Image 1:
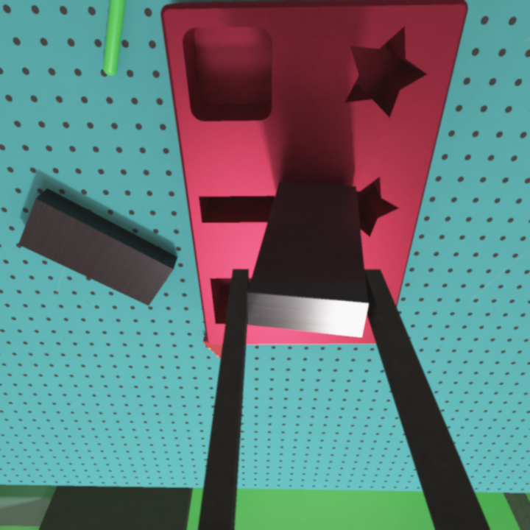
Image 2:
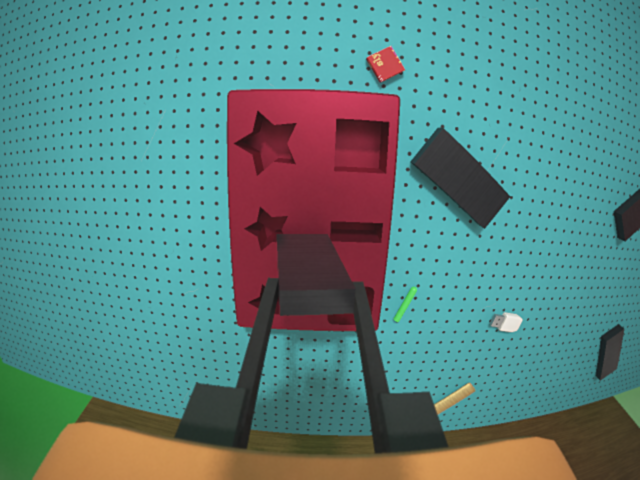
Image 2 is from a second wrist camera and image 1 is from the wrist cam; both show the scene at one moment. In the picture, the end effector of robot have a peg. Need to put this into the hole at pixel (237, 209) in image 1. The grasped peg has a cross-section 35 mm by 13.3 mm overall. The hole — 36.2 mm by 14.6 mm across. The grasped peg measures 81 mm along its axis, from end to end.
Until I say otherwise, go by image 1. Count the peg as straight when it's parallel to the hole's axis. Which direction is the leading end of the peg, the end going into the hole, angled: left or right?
right

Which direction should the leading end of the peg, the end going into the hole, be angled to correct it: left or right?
left

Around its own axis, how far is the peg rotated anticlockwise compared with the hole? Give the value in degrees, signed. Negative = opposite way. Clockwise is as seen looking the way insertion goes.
-1

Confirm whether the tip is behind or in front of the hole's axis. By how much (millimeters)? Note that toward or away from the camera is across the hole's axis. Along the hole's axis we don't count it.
6.5 mm in front
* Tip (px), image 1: (316, 197)
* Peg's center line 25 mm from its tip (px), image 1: (313, 223)
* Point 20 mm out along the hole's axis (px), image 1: (234, 230)
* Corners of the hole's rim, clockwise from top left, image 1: (198, 196), (274, 195), (274, 222), (201, 223)
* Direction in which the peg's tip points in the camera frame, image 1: [0.15, -0.57, 0.81]
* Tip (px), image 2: (301, 243)
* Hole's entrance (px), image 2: (356, 232)
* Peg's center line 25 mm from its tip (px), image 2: (305, 256)
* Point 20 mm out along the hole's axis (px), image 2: (359, 242)
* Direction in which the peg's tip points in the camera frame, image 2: [-0.14, -0.33, 0.93]
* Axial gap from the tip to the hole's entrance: 3.7 mm
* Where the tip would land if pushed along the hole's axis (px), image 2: (302, 241)
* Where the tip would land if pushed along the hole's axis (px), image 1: (315, 194)

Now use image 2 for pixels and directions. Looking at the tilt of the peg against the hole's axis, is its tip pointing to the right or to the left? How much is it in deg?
8° left

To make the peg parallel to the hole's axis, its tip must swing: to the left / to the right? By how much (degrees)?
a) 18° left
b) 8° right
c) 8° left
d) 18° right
b
